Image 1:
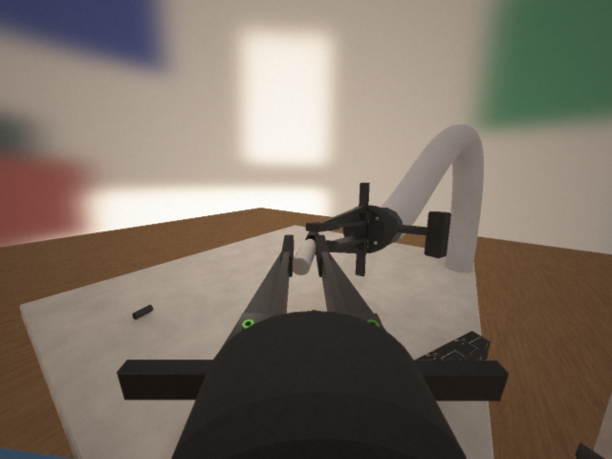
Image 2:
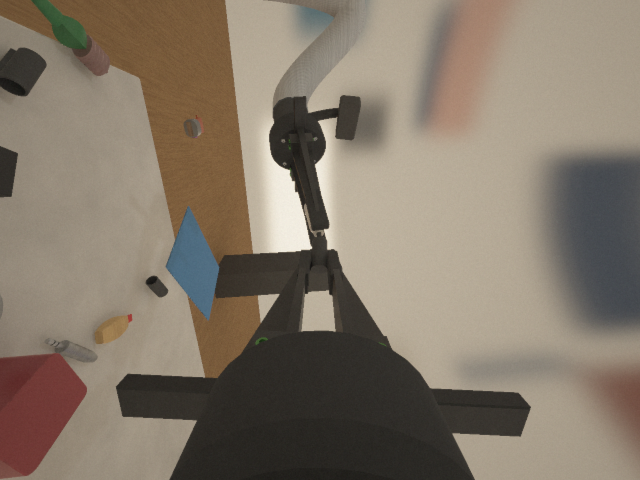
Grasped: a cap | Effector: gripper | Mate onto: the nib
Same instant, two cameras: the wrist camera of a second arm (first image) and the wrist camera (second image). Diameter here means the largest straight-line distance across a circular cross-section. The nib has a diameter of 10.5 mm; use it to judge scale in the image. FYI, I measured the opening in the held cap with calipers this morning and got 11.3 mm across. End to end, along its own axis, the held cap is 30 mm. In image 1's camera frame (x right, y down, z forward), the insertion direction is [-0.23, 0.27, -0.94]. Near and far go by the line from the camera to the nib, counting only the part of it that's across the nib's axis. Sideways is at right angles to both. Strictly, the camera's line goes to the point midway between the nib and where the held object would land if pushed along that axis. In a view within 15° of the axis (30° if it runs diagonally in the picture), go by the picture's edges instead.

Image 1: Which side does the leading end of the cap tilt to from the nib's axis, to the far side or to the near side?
near side
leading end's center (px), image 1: (312, 241)
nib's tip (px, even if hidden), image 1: (311, 241)
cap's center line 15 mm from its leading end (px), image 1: (312, 238)
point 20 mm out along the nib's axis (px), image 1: (314, 234)
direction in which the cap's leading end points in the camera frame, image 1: [-0.10, 0.06, -0.99]
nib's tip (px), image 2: (320, 237)
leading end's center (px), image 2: (319, 241)
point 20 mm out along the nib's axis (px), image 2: (325, 253)
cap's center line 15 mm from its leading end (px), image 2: (319, 254)
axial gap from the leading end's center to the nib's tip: 4.3 mm
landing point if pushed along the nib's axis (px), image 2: (318, 237)
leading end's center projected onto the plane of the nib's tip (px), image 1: (311, 243)
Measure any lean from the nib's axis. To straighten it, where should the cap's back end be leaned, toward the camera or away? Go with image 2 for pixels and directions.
It should be leaned toward the camera.
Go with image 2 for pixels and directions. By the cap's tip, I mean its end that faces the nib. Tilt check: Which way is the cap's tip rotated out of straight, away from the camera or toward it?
The tip is rotated 3.8° toward the camera.
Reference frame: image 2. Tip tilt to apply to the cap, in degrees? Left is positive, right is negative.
+14.1°
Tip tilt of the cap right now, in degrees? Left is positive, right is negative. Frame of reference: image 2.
-14.1°
